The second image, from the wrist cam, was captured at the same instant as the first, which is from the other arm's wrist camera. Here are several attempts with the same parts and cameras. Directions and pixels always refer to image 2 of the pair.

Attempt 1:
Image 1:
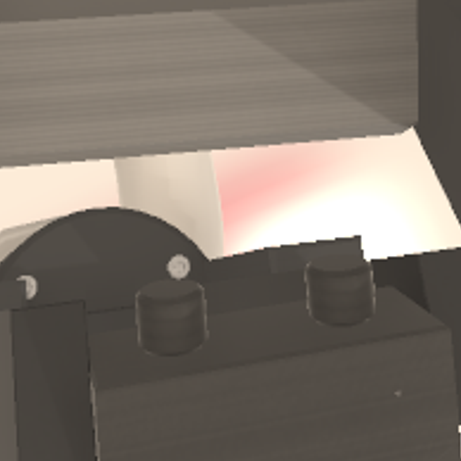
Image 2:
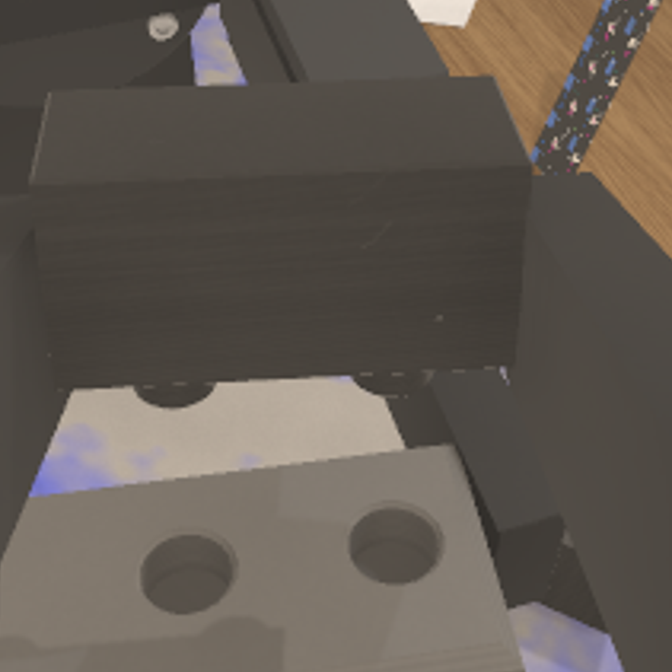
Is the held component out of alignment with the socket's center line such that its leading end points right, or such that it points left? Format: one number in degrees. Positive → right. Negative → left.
-1
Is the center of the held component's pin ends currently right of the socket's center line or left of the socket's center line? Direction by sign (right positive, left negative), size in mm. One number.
0
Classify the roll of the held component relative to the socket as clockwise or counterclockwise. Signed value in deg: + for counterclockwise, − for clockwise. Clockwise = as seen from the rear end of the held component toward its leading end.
-4
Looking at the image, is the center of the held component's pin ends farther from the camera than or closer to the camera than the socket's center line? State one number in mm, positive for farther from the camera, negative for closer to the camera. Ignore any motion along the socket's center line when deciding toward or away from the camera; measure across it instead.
8
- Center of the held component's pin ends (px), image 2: (283, 380)
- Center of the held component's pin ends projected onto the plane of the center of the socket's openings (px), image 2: (286, 488)
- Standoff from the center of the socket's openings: 16 mm

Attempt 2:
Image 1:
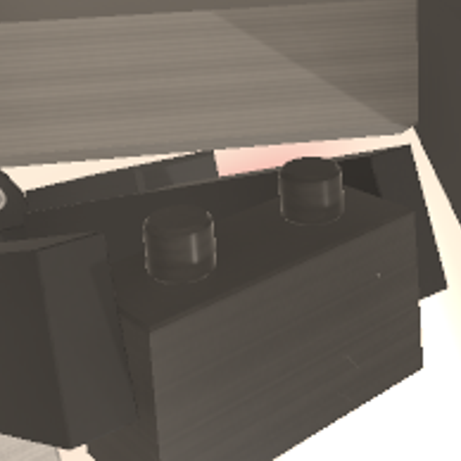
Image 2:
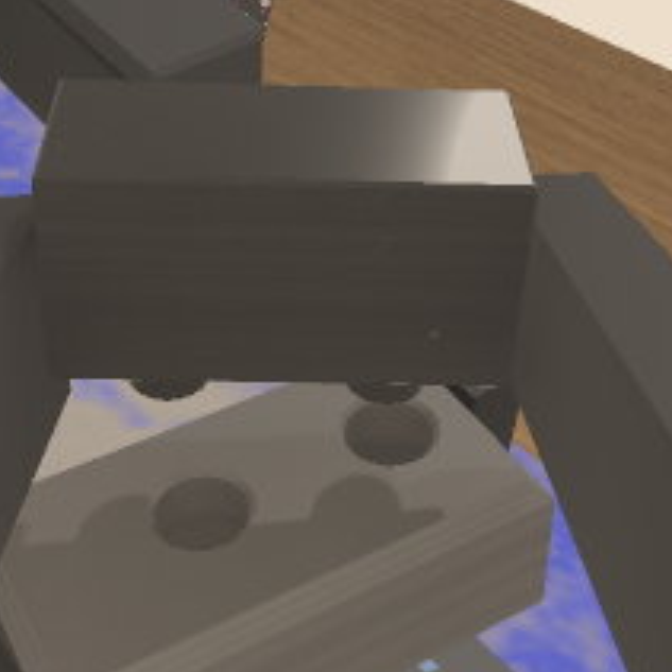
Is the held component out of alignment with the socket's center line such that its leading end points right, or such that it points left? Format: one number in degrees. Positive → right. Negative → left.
-3
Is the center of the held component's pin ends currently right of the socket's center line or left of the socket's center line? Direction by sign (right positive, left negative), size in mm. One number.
-2
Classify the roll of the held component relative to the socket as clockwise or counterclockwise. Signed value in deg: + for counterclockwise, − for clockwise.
-28
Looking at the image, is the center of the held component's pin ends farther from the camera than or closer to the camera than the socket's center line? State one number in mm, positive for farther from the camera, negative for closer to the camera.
5
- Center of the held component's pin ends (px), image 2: (276, 378)
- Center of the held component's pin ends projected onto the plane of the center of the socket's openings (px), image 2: (278, 432)
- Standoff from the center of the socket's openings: 7 mm

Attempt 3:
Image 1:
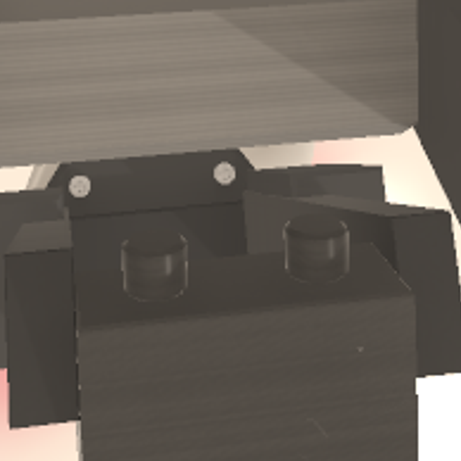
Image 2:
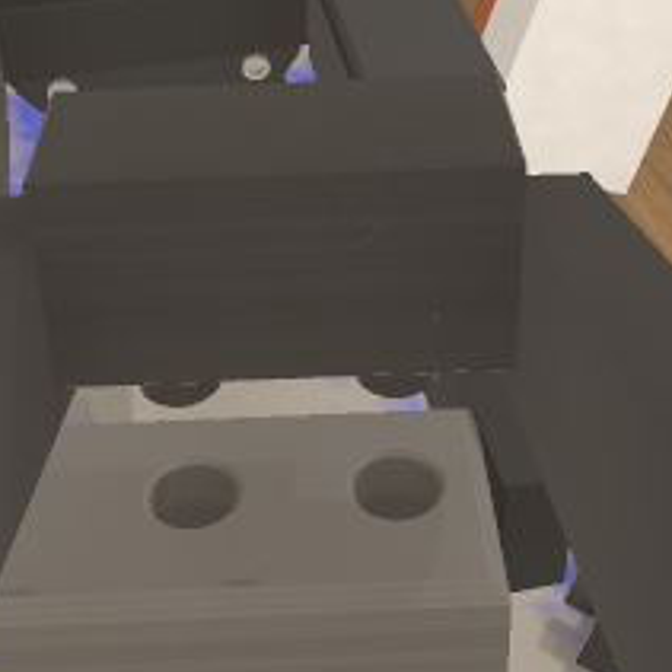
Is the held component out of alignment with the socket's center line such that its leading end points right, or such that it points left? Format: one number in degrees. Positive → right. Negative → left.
0
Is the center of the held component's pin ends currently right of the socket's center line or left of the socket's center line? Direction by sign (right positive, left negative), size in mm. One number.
0
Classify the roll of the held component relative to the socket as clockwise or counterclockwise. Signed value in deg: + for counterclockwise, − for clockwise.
0
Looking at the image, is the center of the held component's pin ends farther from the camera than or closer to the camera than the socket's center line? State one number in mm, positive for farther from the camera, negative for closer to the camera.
0
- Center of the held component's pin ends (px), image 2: (288, 380)
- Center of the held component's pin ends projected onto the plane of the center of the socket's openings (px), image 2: (294, 487)
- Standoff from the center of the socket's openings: 14 mm

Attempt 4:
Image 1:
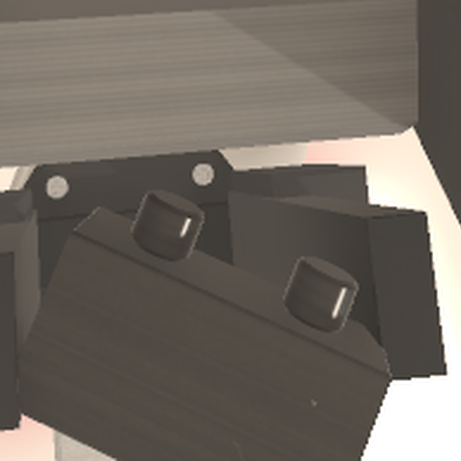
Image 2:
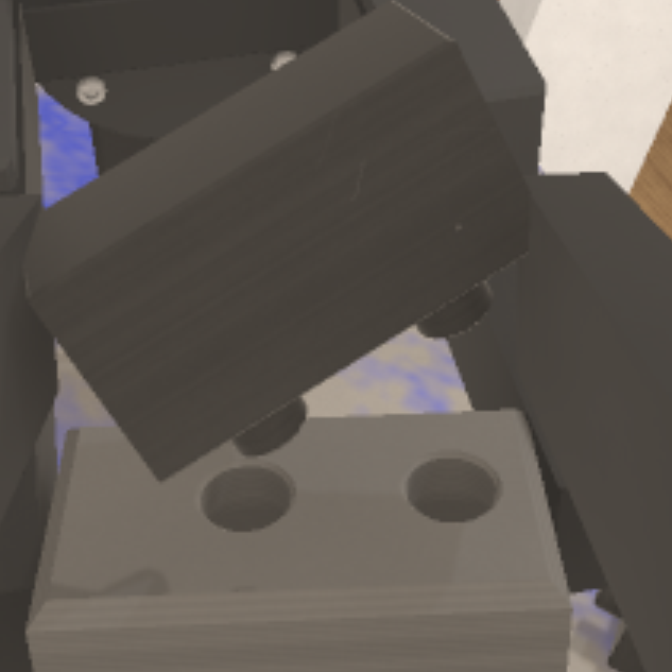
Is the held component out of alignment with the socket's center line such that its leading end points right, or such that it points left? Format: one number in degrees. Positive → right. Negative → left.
25
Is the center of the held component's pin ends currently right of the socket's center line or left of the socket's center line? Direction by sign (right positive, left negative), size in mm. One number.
2
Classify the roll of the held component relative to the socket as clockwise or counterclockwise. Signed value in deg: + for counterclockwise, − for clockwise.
16
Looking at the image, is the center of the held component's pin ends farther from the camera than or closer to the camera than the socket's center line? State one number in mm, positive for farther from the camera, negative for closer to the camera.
1
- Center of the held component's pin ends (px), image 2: (365, 371)
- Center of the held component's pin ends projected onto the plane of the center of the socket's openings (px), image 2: (367, 483)
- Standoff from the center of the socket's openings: 14 mm

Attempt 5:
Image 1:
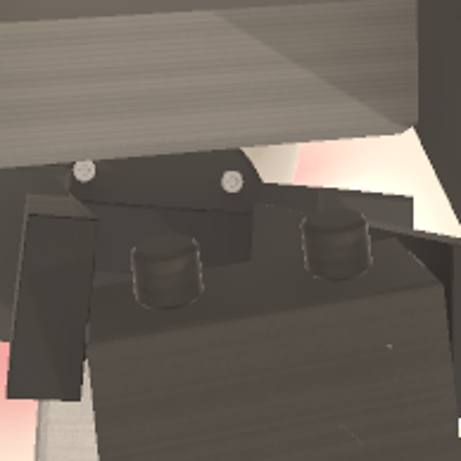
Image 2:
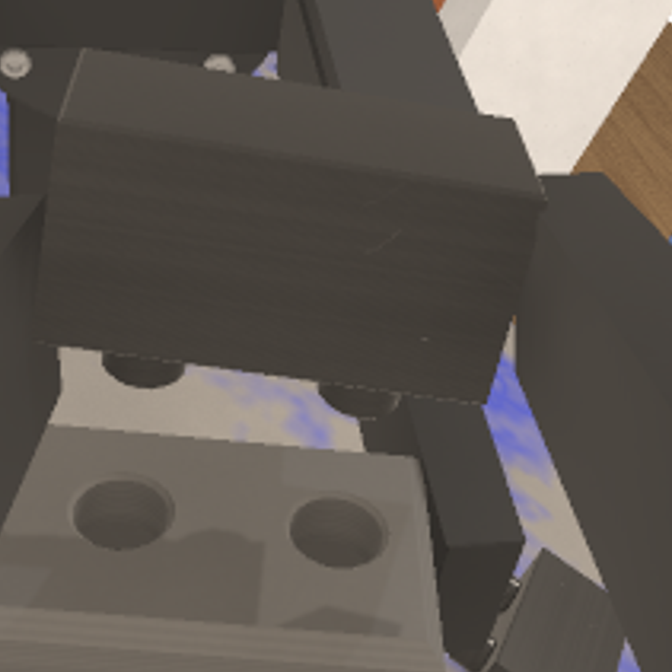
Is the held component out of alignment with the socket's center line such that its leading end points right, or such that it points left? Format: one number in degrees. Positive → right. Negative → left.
-3
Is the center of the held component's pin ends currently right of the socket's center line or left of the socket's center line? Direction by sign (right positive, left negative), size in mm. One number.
0
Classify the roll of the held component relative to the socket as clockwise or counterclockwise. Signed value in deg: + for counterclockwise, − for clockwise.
1
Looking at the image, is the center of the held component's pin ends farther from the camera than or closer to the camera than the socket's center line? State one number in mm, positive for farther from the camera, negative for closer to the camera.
6
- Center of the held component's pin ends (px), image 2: (250, 382)
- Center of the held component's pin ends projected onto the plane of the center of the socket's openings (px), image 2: (238, 472)
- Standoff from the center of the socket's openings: 11 mm
